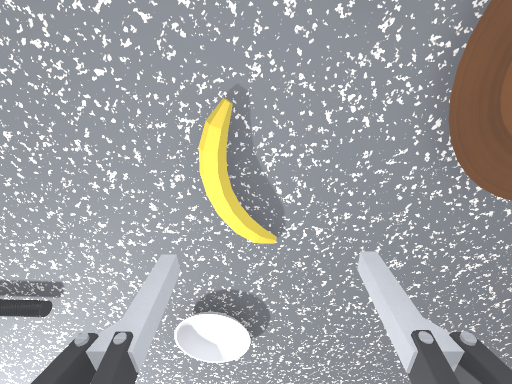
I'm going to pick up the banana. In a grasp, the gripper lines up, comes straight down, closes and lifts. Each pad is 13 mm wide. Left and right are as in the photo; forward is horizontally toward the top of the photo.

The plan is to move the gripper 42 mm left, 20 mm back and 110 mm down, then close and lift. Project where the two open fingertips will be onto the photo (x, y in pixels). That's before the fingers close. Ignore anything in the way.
(172, 202) and (274, 200)

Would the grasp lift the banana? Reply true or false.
true

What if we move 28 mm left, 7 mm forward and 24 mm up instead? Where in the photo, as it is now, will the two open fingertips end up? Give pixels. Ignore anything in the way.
(103, 285) and (317, 283)

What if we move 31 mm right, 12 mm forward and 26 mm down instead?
(235, 223) and (397, 219)
